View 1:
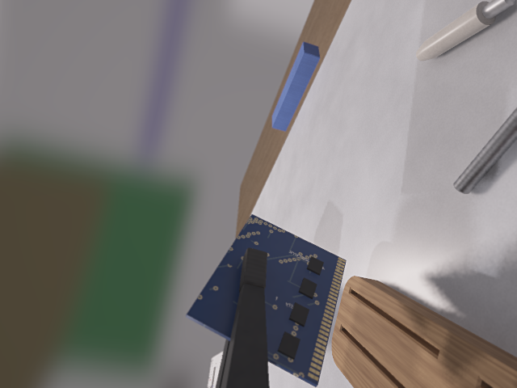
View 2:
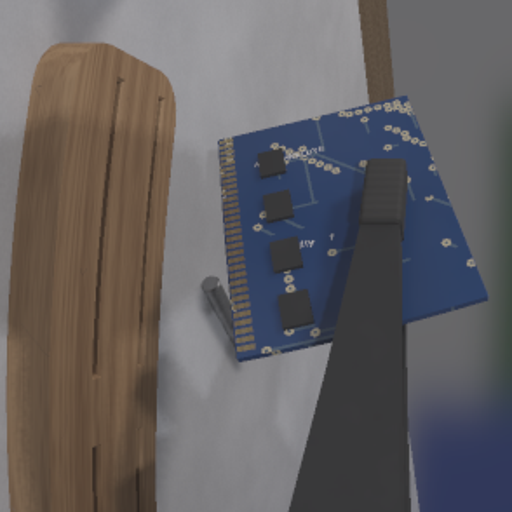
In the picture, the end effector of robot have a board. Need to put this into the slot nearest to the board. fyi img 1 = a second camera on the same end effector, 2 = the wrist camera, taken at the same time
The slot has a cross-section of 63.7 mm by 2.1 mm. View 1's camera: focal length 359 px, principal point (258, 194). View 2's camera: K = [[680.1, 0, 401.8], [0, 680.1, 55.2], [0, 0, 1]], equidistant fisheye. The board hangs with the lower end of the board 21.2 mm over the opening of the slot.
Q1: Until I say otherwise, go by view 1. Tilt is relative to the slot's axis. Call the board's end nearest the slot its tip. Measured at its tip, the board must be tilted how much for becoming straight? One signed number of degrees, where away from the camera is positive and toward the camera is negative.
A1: +14°
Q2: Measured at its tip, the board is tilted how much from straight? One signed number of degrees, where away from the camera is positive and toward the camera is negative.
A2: -14°
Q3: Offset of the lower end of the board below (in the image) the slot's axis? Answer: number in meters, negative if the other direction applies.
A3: 0.0026
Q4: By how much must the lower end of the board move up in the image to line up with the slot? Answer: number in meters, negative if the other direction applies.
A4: 0.0026
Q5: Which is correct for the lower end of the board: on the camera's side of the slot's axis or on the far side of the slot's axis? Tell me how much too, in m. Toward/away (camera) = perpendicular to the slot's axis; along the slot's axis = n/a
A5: far side, 0.0018 m
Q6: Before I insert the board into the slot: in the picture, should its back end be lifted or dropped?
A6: Dropped
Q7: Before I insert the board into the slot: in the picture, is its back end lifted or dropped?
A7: Lifted
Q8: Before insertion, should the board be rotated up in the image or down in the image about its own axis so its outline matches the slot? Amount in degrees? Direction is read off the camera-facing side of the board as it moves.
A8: up, 37 degrees
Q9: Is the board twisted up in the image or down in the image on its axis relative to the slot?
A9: down
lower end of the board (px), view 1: (334, 313)
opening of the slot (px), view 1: (384, 315)
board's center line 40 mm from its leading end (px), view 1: (244, 267)
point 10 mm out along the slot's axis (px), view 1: (362, 311)
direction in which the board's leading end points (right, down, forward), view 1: [0.89, 0.43, -0.11]
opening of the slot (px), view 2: (148, 232)
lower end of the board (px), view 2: (225, 237)
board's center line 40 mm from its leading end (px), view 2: (400, 195)
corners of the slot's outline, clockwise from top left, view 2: (159, 101), (163, 103), (143, 360), (139, 361)
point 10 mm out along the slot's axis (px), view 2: (185, 236)
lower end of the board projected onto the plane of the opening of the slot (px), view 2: (142, 227)
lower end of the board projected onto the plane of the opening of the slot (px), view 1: (381, 321)
